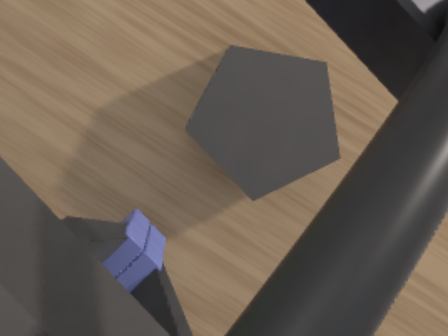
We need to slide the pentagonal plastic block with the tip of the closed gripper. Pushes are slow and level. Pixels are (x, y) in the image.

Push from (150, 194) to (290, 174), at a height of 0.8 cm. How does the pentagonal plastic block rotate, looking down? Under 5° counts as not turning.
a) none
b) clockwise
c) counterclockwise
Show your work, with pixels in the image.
In the image, it goes mostly right.
The center of mass is at (263, 117).
The push's line passes below the center of mass.
Pushing right, below the center of mass, turns it counterclockwise.
Answer: c
